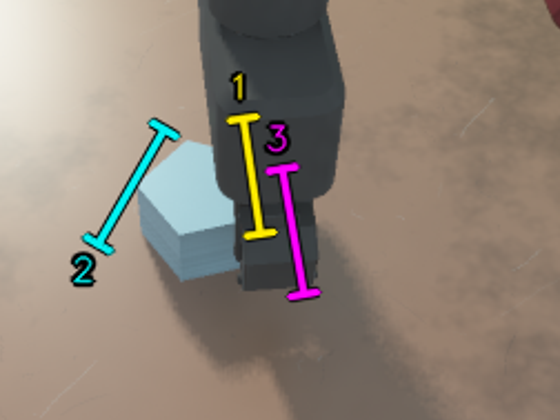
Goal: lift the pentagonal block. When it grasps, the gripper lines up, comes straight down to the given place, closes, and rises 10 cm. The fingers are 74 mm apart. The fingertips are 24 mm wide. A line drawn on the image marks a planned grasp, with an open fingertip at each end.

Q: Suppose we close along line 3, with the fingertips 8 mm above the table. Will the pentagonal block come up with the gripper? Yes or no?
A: No
